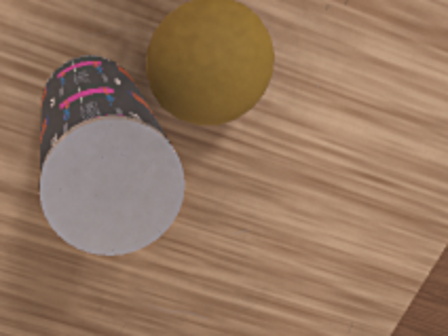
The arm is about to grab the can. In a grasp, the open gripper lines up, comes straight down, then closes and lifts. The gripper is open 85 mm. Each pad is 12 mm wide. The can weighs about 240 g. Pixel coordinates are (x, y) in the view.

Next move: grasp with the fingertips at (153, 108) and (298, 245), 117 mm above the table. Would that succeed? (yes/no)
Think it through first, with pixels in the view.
Way in: a finger hits the can at (151, 128).
Answer: no
